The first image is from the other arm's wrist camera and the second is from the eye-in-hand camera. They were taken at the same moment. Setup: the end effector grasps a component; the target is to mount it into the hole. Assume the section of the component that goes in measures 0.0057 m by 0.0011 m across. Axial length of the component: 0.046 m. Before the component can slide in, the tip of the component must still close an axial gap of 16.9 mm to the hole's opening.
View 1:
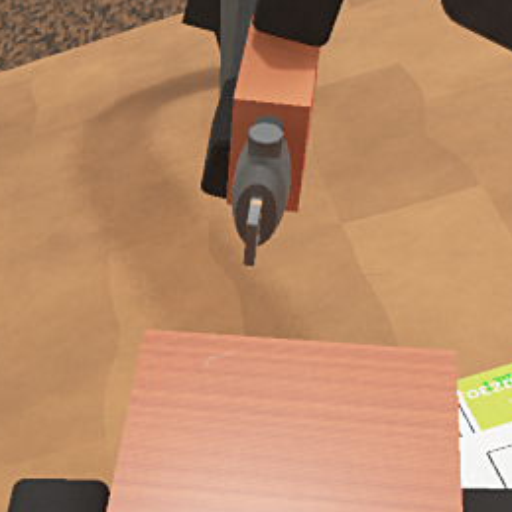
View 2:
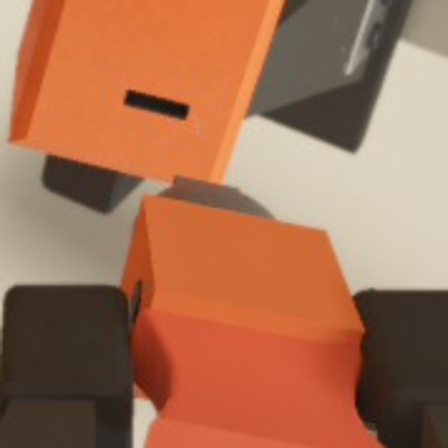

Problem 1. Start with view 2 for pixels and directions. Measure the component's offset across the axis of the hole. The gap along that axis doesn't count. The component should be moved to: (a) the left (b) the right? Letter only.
a

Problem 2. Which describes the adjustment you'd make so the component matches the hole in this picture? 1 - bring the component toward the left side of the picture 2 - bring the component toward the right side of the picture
1

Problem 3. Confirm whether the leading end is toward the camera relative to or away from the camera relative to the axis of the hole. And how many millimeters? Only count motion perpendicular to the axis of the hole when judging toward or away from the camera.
away, 1.6 mm

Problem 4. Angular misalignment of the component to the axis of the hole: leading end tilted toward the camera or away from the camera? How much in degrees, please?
away, 2°

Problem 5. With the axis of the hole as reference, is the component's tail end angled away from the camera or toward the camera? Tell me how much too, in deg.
toward, 2°

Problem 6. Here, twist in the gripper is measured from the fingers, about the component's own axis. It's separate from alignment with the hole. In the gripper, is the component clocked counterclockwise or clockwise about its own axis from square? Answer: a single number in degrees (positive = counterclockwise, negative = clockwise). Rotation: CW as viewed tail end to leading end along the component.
-12

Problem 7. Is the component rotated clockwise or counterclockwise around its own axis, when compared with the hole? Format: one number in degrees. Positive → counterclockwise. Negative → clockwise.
3

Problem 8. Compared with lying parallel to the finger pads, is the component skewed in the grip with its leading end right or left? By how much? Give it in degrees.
left, 1°

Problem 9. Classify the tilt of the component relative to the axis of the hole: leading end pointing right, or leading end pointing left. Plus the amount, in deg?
left, 1°
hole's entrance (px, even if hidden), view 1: (235, 390)
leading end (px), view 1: (250, 245)
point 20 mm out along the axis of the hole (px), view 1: (253, 252)
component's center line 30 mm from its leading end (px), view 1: (280, 81)
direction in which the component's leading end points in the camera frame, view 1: [-0.18, 0.70, -0.69]
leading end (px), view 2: (205, 186)
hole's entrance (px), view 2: (156, 104)
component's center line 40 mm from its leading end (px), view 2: (259, 424)
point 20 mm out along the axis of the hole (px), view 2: (167, 189)
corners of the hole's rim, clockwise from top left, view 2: (128, 90), (188, 106), (184, 118), (124, 103)
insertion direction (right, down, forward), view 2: [0.03, -0.37, 0.93]
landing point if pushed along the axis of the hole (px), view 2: (192, 115)
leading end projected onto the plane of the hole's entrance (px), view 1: (234, 363)

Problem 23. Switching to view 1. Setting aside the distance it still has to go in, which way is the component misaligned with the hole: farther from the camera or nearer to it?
Nearer

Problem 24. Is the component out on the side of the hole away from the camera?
No
